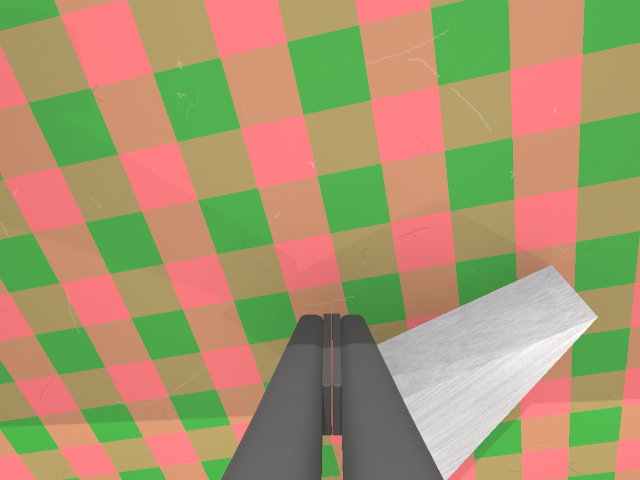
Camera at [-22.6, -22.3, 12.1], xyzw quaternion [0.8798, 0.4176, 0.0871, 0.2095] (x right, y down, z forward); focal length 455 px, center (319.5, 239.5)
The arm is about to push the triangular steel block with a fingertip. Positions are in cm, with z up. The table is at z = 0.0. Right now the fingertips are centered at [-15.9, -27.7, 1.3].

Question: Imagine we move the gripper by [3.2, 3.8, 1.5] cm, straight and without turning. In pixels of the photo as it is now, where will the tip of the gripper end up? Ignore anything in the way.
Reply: [521, 377]

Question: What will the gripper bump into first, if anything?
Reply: The triangular steel block

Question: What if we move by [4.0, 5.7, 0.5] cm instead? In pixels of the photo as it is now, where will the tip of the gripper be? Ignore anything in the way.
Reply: [581, 335]
